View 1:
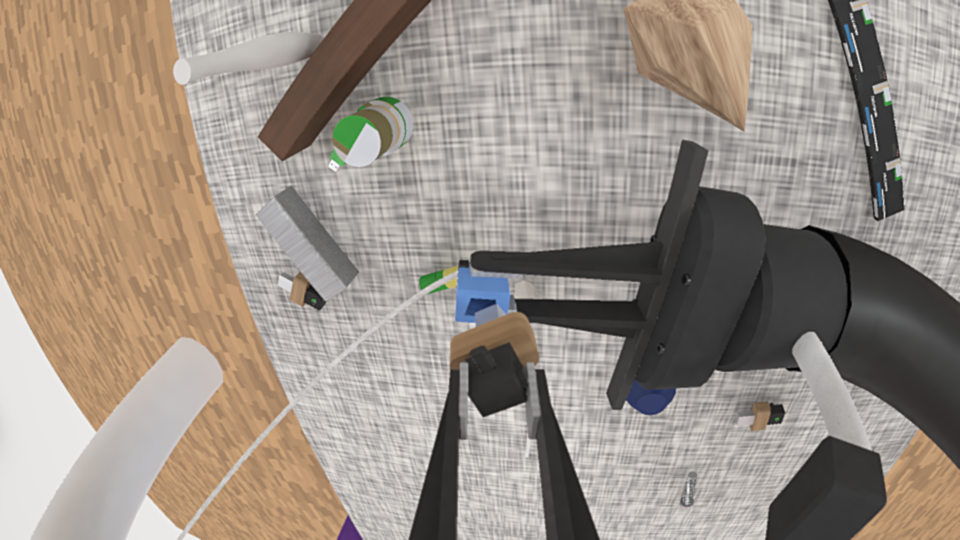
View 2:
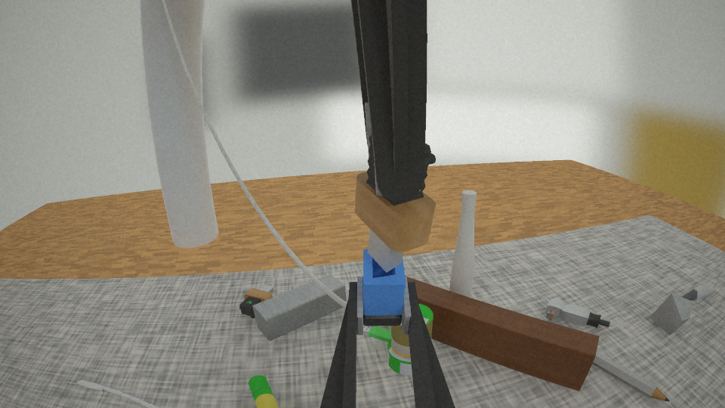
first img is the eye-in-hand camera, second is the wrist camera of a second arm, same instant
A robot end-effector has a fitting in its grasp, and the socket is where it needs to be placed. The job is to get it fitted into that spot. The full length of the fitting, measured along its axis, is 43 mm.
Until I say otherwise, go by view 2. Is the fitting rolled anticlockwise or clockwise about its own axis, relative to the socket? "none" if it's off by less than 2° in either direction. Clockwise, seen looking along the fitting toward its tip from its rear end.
anticlockwise
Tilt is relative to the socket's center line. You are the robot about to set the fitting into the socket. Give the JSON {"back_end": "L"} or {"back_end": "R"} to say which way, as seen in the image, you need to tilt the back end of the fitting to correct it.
{"back_end": "L"}
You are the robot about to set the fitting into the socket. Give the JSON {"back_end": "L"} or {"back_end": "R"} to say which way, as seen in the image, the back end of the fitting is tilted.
{"back_end": "R"}
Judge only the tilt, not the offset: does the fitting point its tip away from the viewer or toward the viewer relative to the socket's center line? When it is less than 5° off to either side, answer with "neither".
neither
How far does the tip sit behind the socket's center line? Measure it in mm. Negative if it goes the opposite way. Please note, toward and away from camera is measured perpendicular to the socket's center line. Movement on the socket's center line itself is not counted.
-2.6
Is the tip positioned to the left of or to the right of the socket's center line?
right
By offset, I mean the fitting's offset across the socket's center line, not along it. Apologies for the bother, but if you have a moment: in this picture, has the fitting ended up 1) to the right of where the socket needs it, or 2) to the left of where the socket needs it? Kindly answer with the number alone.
1
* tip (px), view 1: (490, 315)
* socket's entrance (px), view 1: (482, 307)
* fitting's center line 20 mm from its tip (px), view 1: (493, 349)
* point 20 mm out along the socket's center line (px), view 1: (483, 342)
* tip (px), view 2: (385, 259)
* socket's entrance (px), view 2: (383, 265)
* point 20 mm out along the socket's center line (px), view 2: (385, 219)
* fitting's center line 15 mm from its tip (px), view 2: (390, 223)
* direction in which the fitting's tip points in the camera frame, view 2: [-0.06, 0.85, 0.52]
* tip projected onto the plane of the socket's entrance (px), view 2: (385, 270)
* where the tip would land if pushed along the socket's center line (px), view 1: (489, 307)
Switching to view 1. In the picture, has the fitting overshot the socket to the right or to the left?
It has overshot to the right.
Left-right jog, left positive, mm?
2.6 mm
